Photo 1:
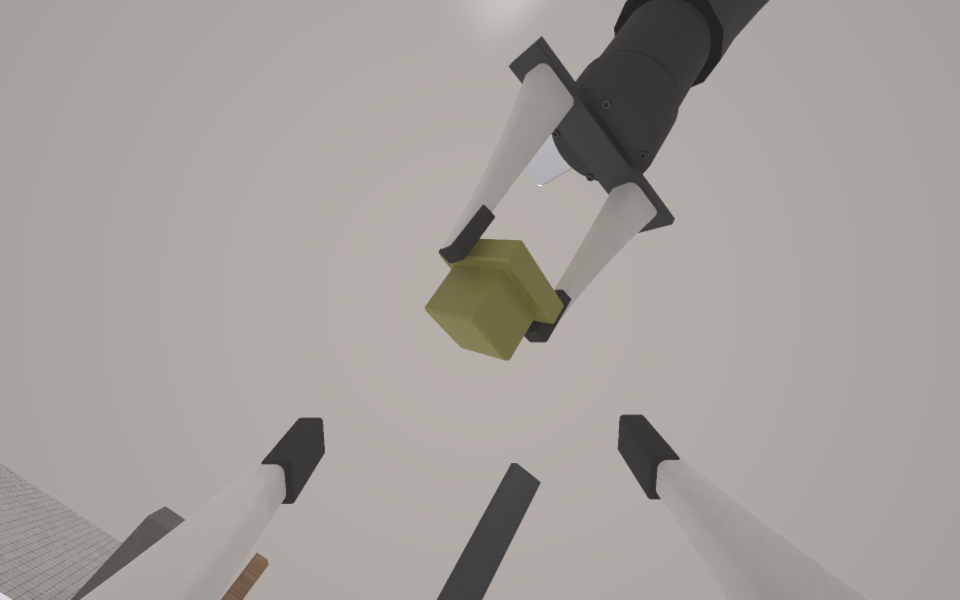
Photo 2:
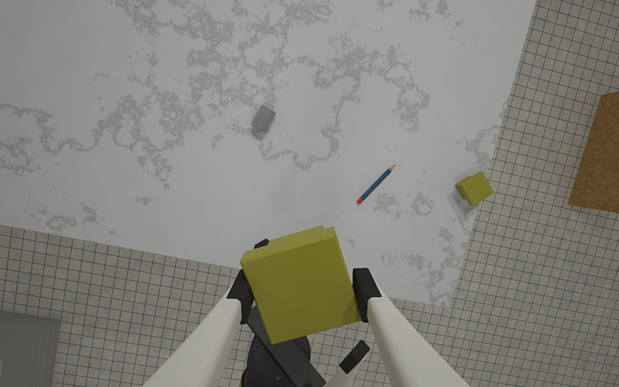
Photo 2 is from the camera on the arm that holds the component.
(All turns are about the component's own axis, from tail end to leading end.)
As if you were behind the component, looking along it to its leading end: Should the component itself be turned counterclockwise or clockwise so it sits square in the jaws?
clockwise

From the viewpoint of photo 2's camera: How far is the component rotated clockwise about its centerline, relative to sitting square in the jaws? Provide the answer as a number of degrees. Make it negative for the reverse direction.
-17
